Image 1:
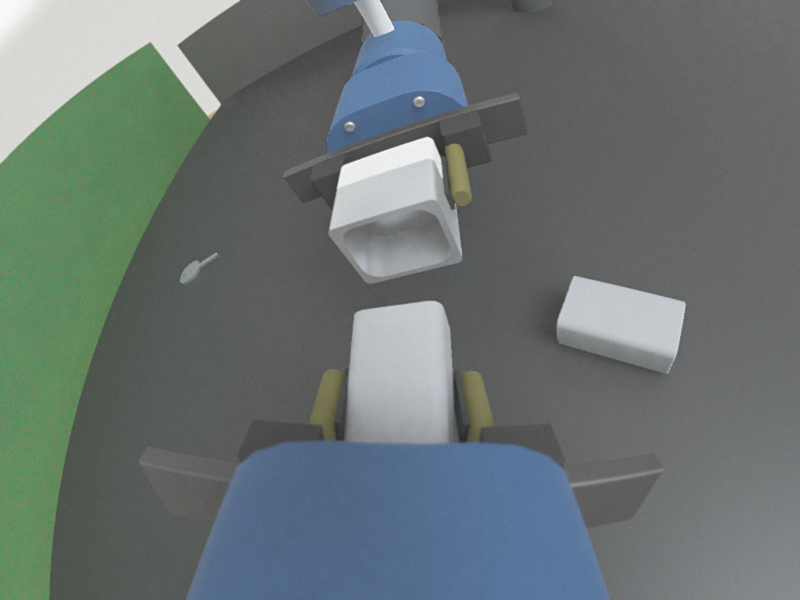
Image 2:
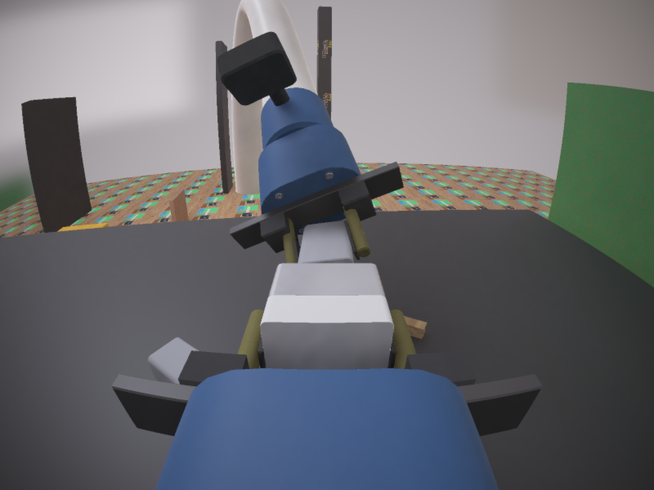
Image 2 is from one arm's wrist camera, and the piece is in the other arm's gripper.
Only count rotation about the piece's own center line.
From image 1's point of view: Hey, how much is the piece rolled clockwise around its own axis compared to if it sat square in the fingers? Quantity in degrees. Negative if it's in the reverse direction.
-15
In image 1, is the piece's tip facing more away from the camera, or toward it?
away
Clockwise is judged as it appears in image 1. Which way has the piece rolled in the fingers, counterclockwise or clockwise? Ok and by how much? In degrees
15° counterclockwise
